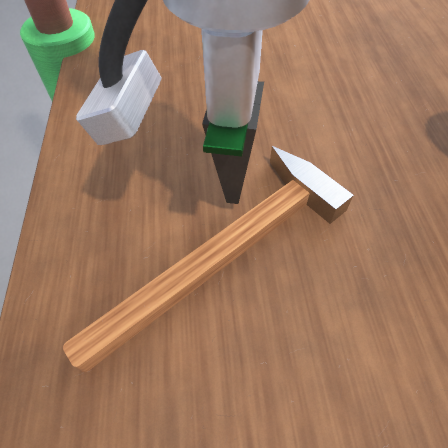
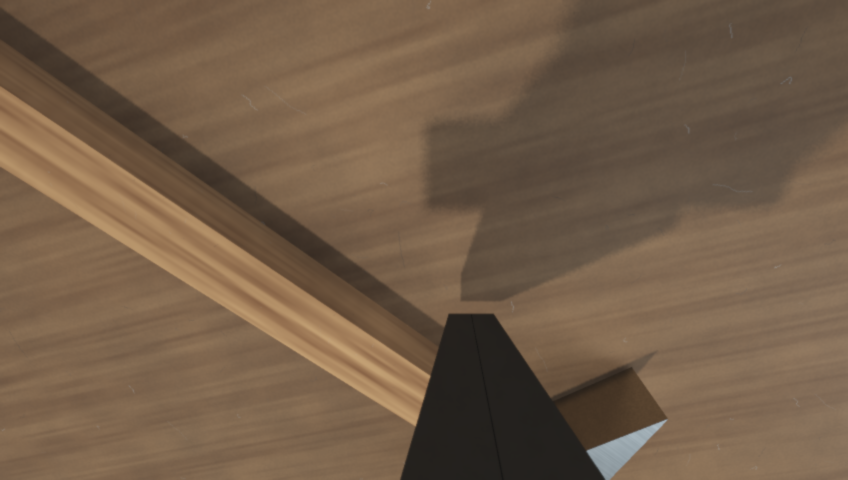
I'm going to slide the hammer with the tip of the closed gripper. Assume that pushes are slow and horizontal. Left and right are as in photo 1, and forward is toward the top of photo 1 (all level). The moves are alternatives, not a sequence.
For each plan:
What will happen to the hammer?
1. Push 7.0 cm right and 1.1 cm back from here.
It slides, and turns counterclockwise by about 45° (seen from above).
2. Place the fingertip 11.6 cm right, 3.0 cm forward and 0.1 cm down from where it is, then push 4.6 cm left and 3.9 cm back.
It slides, and turns clockwise by about 25° (seen from above).
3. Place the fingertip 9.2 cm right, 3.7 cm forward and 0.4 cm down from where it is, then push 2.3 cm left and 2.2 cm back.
It slides along with almost no turn.
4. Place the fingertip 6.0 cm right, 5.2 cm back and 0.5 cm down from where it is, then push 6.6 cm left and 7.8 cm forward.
It slides, and turns clockwise by about 60° (seen from above).
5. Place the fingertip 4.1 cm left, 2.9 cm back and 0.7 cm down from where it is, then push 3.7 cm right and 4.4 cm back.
It slides, and turns counterclockwise by about 20° (seen from above).
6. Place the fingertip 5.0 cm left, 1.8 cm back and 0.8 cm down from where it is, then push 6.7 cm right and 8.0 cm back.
It slides, and turns counterclockwise by about 35° (seen from above).
